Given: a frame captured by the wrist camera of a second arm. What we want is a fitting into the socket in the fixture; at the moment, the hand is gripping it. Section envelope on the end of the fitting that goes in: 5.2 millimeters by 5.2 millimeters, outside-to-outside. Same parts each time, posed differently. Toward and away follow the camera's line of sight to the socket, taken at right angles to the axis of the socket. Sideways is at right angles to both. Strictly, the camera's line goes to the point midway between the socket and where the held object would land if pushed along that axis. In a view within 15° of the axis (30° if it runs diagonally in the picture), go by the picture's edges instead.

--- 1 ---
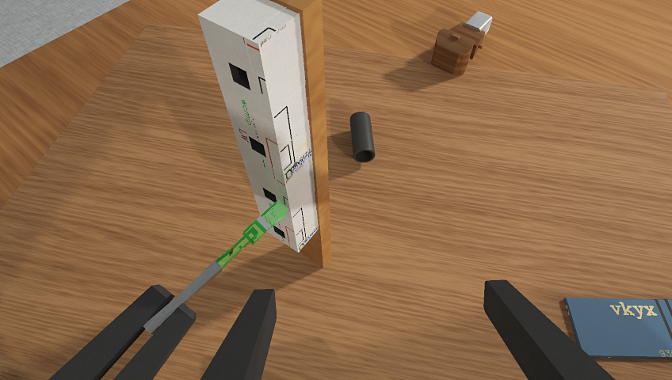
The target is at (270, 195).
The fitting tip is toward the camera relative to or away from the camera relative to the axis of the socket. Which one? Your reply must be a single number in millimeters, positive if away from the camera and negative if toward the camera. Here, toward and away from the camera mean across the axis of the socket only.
-9.4

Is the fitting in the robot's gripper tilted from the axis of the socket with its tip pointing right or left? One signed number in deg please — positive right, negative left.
+4
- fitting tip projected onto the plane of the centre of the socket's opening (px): (288, 200)

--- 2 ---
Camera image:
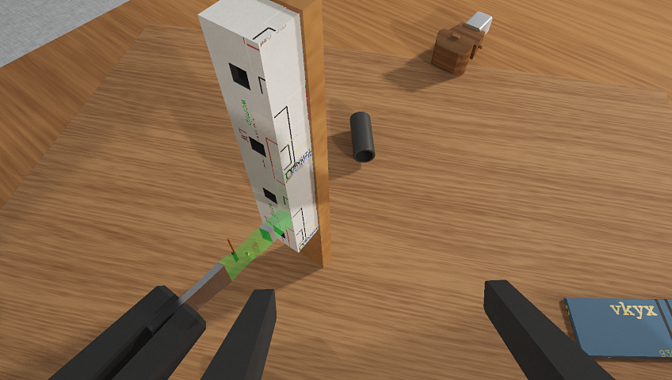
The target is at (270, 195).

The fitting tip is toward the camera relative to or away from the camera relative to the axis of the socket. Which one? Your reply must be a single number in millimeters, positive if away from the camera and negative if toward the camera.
-5.6

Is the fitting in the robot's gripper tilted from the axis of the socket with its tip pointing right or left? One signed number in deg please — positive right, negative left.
+5
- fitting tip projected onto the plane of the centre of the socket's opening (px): (292, 209)

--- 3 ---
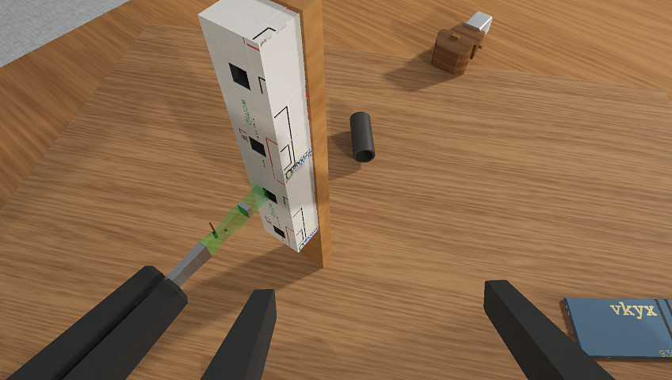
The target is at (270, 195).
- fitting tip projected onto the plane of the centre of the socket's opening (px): (263, 191)

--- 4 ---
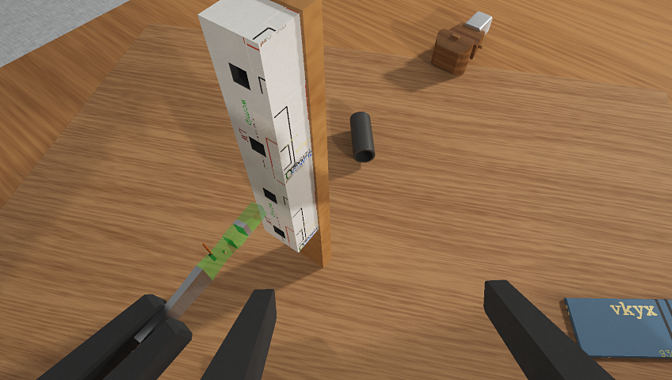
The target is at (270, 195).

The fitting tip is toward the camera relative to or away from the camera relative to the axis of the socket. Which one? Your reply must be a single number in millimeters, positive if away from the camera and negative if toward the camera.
-2.0

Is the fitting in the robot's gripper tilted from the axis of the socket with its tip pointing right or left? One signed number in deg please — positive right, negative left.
-4
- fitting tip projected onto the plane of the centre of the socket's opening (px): (271, 195)

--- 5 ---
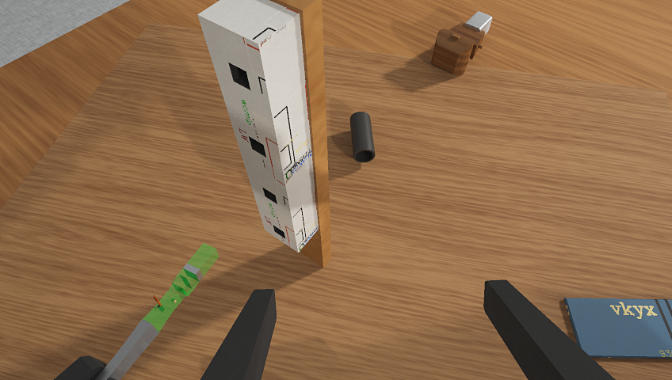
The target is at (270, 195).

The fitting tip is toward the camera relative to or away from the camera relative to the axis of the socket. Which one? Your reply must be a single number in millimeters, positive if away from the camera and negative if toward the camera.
-1.3

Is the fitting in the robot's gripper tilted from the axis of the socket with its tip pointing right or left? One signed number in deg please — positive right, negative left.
-6
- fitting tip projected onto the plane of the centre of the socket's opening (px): (267, 192)

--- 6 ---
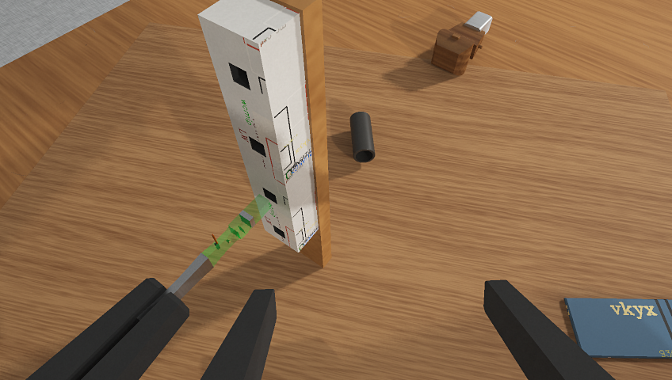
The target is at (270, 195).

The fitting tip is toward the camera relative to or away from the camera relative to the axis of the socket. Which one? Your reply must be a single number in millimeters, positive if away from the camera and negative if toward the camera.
0.0

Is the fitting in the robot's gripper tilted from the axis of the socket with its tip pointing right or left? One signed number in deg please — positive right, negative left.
0
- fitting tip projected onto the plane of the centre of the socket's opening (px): (270, 195)

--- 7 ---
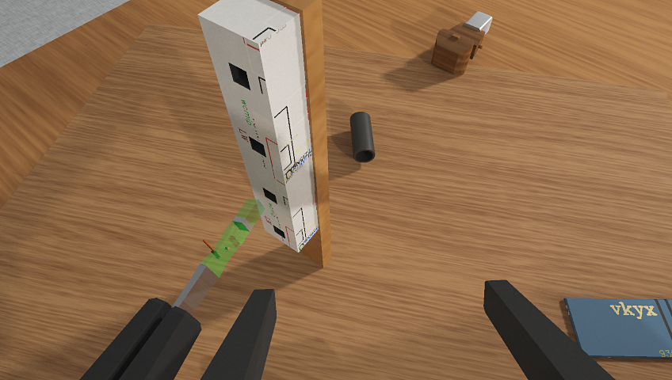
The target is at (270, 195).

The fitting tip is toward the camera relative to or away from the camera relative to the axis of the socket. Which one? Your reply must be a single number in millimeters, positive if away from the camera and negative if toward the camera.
-0.9

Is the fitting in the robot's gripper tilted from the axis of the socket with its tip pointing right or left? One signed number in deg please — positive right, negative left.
-9
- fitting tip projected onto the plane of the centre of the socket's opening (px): (267, 192)

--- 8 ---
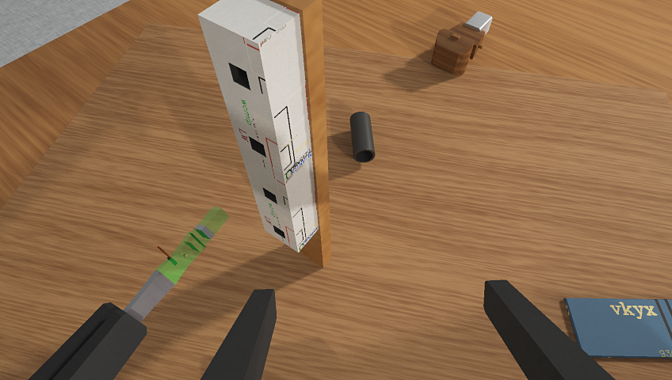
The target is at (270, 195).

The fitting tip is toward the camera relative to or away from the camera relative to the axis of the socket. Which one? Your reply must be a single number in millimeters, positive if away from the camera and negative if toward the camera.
+6.1

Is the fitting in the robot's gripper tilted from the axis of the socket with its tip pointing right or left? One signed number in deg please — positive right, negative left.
-5
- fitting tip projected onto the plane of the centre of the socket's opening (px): (249, 183)
